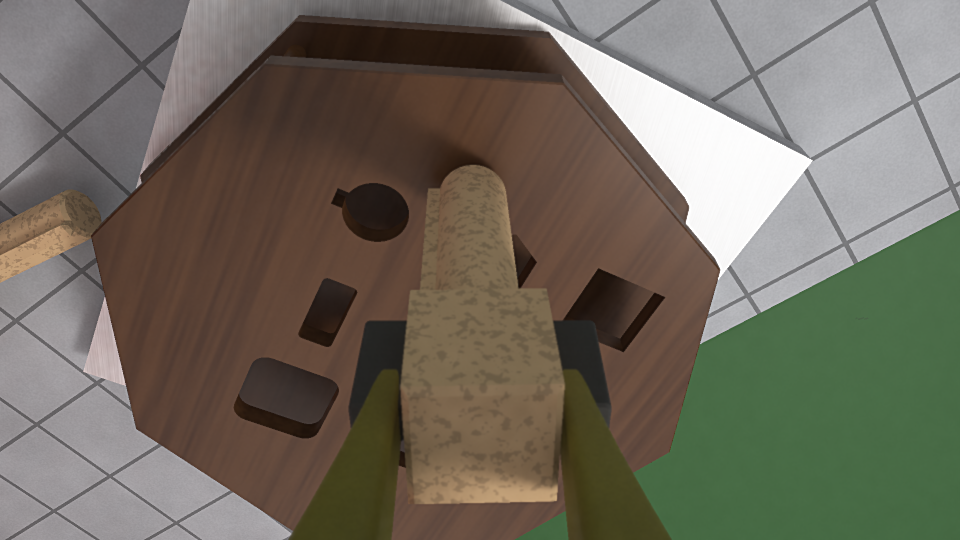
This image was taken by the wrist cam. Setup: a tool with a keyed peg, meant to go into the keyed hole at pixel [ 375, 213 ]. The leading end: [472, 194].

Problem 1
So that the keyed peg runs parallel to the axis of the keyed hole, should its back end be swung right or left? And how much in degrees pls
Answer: left, 1°
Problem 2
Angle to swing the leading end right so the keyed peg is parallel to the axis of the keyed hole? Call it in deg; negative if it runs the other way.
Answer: 1
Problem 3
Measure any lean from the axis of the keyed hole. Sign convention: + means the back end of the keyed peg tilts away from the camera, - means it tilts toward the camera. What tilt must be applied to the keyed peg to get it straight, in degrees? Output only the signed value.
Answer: +3
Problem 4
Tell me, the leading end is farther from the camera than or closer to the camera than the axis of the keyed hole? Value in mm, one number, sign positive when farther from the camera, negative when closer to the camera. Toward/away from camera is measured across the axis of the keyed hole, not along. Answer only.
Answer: -9.8
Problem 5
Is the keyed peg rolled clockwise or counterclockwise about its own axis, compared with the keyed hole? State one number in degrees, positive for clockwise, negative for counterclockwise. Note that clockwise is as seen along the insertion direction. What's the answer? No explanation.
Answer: -26
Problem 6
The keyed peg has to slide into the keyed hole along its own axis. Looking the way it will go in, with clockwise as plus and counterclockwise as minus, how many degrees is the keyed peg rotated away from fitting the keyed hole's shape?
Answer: -26°
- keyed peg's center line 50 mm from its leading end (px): [477, 310]
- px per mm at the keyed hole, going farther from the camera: 3.6
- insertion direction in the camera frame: [-0.01, -0.54, 0.84]
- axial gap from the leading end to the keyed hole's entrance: 3.0 mm
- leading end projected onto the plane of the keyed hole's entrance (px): [472, 188]
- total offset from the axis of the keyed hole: 24.6 mm
